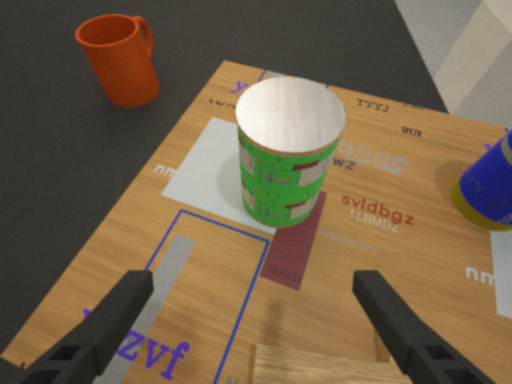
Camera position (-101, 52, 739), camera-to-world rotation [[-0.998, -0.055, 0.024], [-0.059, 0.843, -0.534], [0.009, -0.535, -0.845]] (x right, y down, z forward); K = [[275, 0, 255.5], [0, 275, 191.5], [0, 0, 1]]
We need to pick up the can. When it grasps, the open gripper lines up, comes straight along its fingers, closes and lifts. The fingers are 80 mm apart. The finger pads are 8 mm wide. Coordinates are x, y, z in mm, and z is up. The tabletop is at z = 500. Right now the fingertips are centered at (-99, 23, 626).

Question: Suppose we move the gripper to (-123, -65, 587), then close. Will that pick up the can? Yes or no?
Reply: No

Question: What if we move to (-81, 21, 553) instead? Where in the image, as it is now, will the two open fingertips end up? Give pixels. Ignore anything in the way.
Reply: (161, 305) and (288, 305)

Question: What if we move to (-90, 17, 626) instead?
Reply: (136, 265) and (328, 265)

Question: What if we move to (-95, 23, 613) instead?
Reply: (152, 287) and (332, 287)

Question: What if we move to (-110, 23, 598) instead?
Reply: (192, 297) and (356, 297)
